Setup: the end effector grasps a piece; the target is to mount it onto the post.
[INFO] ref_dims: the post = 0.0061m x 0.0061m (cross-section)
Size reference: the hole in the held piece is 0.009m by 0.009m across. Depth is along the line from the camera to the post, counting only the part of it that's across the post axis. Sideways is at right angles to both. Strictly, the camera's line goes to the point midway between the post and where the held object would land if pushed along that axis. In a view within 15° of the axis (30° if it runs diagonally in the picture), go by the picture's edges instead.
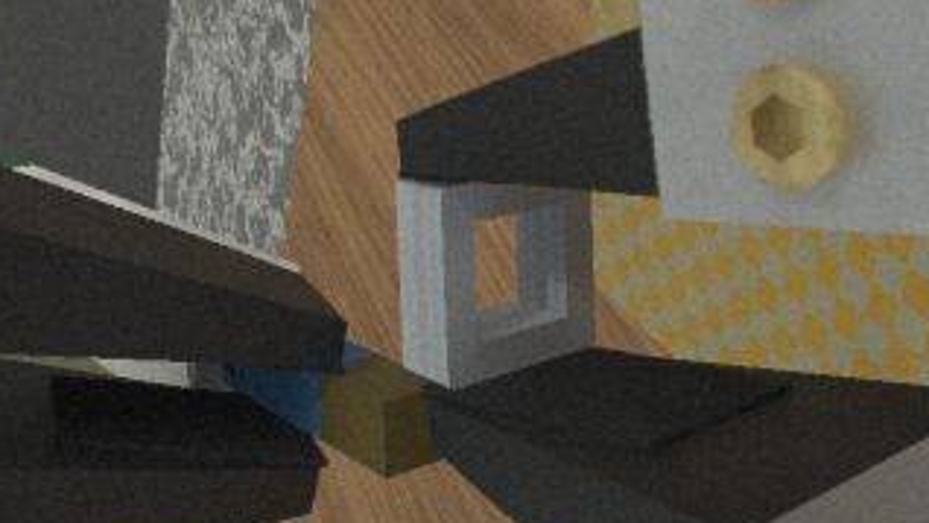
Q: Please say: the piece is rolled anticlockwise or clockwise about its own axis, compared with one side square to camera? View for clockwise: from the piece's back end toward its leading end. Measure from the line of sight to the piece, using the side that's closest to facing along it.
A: anticlockwise
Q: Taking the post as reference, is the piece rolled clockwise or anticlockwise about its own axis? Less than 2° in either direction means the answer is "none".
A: none
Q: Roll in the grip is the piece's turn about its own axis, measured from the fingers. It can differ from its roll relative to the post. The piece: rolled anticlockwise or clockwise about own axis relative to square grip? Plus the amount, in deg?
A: 0°
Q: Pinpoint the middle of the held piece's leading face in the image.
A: [473, 256]
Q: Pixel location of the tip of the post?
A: [416, 430]
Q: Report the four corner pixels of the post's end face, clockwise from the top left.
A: [382, 402], [445, 383], [448, 457], [386, 479]
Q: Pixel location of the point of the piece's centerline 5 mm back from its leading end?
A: [515, 269]
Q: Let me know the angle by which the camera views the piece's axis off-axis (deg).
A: 41°
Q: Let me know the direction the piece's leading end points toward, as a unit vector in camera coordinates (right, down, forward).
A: [-0.56, -0.04, 0.83]
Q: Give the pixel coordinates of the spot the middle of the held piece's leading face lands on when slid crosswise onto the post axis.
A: [417, 431]
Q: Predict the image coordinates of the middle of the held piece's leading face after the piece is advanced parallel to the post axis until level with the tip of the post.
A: [472, 256]
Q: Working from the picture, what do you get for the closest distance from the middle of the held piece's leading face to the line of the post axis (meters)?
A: 0.0142 m
